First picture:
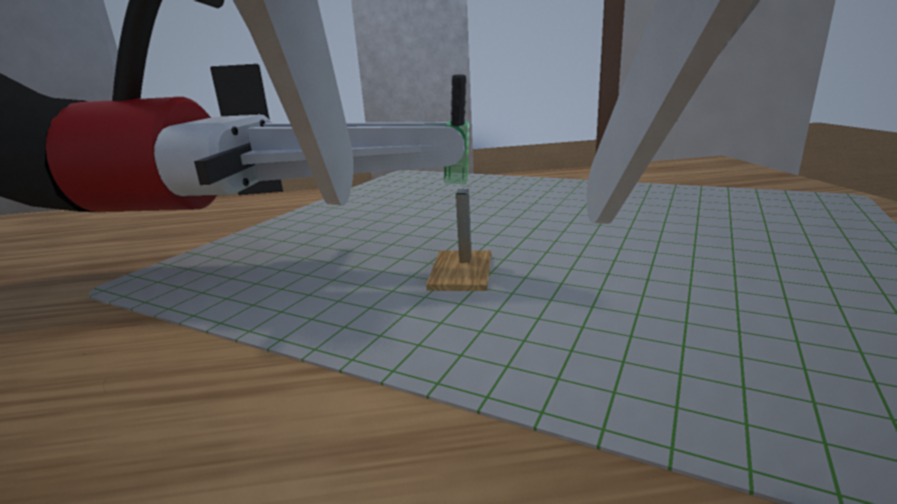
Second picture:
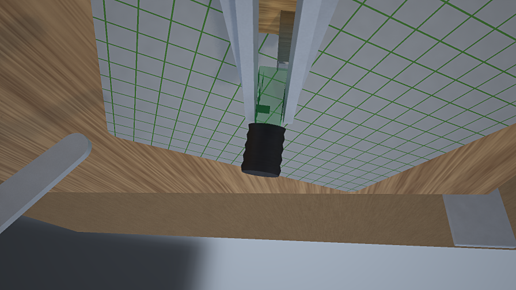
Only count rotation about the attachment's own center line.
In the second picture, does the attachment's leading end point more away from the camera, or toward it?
Away
